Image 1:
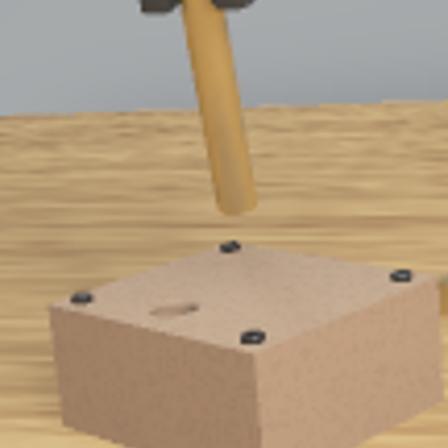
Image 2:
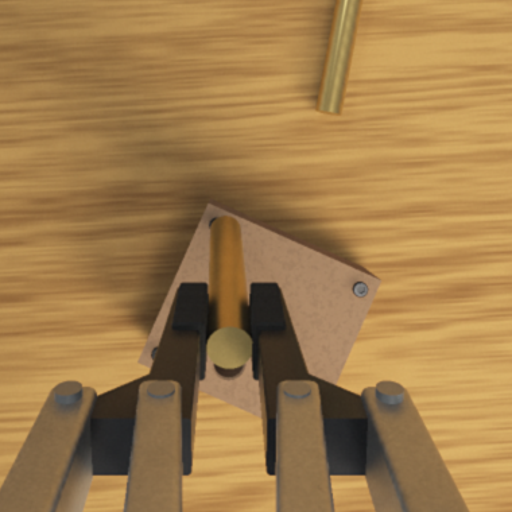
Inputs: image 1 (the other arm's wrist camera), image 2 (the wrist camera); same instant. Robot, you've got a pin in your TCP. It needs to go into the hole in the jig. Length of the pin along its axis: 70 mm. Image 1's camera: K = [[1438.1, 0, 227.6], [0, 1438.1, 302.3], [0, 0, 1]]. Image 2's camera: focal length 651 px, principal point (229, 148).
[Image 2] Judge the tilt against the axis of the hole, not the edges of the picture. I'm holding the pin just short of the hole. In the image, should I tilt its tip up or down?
Down
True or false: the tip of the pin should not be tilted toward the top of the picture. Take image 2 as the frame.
True
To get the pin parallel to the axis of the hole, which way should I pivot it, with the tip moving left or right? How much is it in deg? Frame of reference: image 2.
Right, 1°
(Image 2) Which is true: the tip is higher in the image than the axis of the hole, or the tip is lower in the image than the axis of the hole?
Higher
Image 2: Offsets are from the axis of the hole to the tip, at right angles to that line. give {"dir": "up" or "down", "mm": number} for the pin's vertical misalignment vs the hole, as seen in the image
{"dir": "up", "mm": 45}
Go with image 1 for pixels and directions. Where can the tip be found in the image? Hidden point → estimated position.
(237, 205)
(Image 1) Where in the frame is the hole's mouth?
(173, 308)
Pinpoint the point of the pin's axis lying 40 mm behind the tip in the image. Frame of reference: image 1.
(210, 49)
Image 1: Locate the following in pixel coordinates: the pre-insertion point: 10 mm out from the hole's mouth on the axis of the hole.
(168, 263)
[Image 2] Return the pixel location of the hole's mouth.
(228, 362)
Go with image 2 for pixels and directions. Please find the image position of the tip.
(225, 230)
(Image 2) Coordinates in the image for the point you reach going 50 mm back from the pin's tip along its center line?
(228, 303)
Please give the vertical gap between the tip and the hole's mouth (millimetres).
11 mm
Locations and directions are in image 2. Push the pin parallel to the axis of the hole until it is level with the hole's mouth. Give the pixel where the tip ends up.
(225, 227)
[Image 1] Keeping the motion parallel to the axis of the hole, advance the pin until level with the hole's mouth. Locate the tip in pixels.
(241, 250)
